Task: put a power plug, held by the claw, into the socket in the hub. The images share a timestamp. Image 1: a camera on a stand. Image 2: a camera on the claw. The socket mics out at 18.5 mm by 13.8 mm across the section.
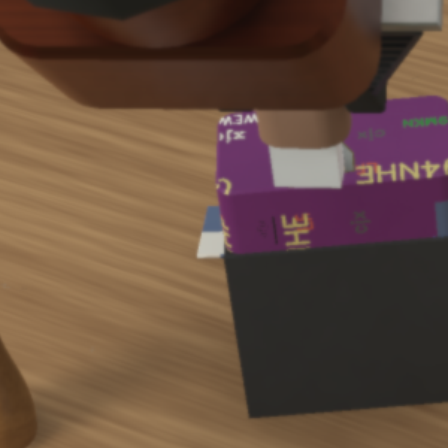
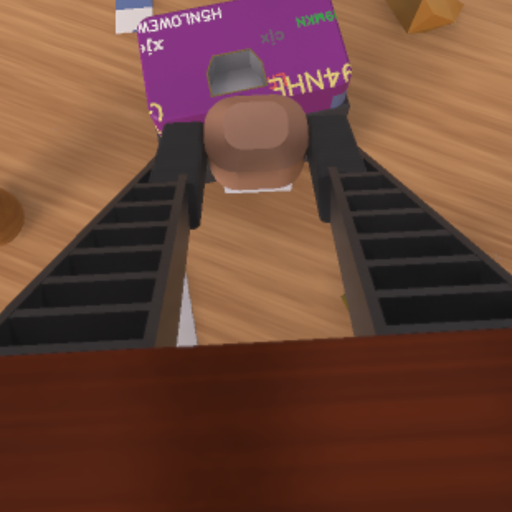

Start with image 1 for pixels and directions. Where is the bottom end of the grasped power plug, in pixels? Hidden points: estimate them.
[311, 172]
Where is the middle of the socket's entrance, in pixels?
[320, 159]
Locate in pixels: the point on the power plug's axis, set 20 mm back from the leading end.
[303, 114]
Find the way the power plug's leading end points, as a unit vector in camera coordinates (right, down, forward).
[0.10, 0.75, 0.65]
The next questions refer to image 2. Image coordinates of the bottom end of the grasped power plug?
[257, 168]
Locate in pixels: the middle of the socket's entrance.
[235, 71]
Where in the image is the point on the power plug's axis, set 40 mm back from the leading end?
[255, 127]
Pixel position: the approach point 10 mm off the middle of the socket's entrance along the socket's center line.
[234, 59]
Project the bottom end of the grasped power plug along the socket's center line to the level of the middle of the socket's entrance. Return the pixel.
[258, 190]
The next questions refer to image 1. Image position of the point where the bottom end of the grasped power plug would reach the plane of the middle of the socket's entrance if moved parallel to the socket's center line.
[320, 248]
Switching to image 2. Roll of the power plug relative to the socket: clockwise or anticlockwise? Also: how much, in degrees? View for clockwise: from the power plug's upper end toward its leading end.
Clockwise, 9.4°
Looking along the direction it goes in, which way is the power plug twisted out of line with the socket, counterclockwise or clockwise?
It's twisted 9.4° clockwise out of line.
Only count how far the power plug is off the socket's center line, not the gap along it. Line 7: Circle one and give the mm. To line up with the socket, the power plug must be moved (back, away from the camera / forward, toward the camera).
Back, away from the camera, 41.1 mm
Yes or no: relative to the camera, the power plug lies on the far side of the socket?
No
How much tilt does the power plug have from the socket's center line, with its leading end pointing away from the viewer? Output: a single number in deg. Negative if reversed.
1.6
